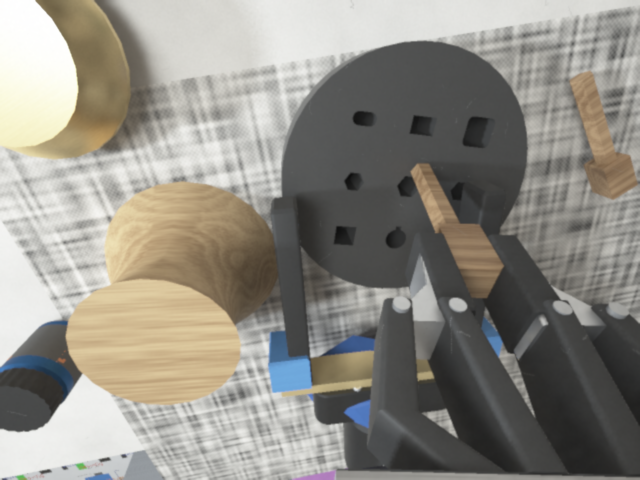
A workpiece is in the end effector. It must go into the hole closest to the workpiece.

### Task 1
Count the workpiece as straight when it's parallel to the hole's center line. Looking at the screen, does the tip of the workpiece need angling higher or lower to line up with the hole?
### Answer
Lower
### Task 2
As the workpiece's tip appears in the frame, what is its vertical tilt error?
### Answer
Tip tilted up
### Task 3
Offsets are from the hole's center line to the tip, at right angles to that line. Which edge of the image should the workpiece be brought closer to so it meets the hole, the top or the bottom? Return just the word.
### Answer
bottom
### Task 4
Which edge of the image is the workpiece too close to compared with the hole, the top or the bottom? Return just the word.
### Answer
top
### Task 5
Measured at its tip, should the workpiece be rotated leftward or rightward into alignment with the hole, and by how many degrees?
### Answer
Leftward, 7°
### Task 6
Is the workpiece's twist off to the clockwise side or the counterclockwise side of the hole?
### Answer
counterclockwise
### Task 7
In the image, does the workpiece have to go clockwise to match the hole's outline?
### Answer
Yes.
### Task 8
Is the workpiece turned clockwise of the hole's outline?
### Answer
No.
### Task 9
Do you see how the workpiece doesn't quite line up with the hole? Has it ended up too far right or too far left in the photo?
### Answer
It's ended up too far right.
